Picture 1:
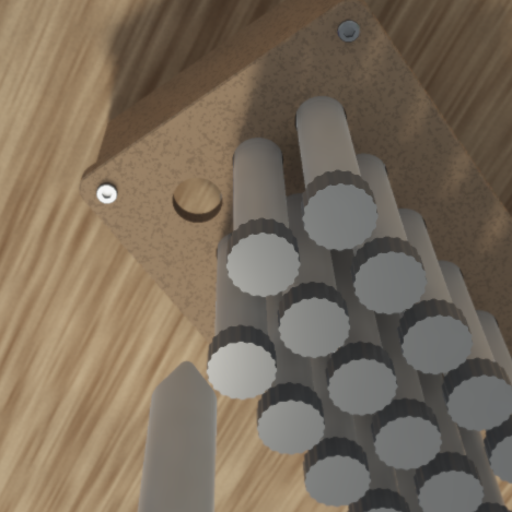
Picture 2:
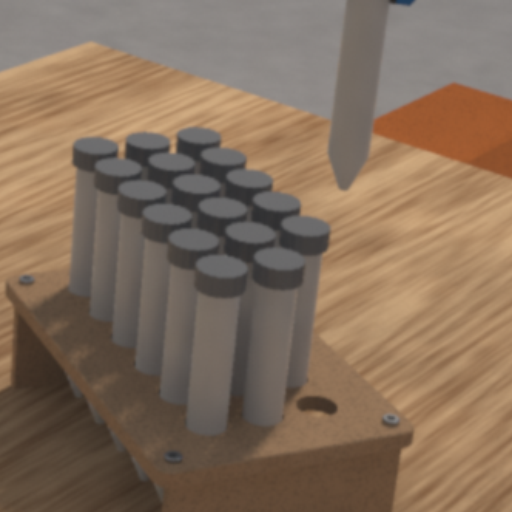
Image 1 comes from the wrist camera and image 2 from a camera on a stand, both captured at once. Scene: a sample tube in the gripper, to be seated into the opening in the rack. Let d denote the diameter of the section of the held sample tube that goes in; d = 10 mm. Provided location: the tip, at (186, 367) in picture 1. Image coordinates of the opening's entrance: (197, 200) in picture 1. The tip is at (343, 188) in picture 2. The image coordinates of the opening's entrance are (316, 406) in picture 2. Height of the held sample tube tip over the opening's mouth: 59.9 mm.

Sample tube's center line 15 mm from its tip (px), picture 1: (182, 427)
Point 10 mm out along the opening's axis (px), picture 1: (195, 222)
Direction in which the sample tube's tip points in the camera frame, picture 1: [0.00, -0.43, 0.90]
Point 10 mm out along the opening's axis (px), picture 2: (321, 371)
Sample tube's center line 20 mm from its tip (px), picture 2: (353, 110)
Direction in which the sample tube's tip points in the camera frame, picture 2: [-0.07, 0.91, 0.42]
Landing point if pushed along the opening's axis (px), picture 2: (316, 405)
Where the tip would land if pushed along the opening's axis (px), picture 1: (198, 201)
